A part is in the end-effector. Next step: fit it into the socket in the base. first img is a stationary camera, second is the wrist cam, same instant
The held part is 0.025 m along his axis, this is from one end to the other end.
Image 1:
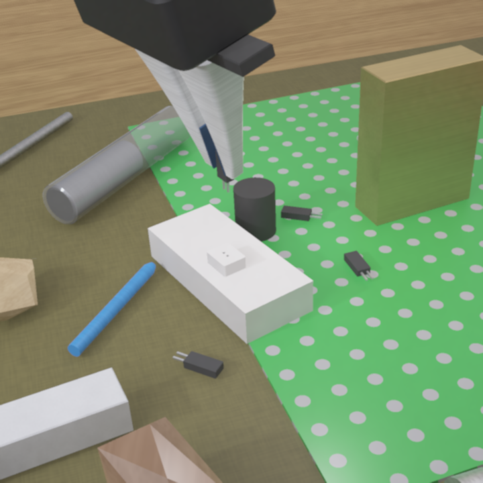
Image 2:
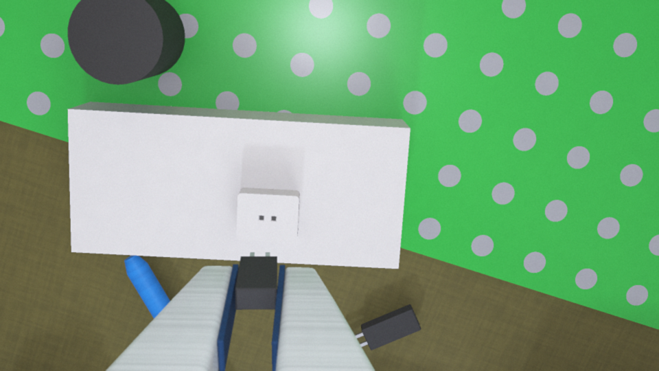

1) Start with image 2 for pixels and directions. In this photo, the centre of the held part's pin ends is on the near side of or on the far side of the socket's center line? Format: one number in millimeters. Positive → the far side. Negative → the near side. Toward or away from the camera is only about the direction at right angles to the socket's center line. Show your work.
Image 2: tip at [260, 254], socket at [267, 218]
Image 1: tip at [226, 190], socket at [225, 254]
Let g be the gap along the axis, d the offset away from image 2's camera, and s the offset to the right in image 2
s ≈ 0.6 mm
In image 2 it looks 8.4 mm out along the axis: 0.28 g + 0.96 d - 0.01 s = 8.4
In image 1 it looks 31.7 mm out along the axis: 0.82 g - 0.19 d - 0.54 s = 31.7
Solving: g = 38.5 mm, d = -2.5 mm
Answer: -2.5

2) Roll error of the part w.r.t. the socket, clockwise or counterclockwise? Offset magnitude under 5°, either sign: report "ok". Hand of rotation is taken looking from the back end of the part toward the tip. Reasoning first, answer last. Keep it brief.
Across its tip, its midline runs from [250, 254] to [270, 254]
Matched to the socket, that would run from [250, 253] to [270, 254]
So it's rolled about 2° counterclockwise
Answer: ok

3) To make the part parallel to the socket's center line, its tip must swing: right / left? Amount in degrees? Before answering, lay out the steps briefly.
Tip at [260, 254]
20 mm back along its center line: [257, 288]
If it were straight, that would be at [251, 285]
The difference has a component of 5.9 px right
At about 4.95 px/mm, that's 5.9 / 4.95 = 1.2 mm
Its back end leans asin(1.2 / 20) = 3° that way, so its tip points left
Answer: 3° right

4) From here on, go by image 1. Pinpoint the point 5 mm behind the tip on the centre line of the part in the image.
[225, 182]

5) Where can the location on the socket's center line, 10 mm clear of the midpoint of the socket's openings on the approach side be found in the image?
[224, 238]

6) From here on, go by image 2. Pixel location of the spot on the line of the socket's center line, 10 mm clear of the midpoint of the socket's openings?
[264, 228]

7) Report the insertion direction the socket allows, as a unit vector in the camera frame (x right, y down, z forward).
[-0.01, -0.22, 0.97]

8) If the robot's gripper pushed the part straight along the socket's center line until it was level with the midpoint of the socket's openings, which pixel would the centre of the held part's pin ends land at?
[271, 211]

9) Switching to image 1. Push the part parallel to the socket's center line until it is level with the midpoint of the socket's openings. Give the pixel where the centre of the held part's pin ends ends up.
[230, 253]
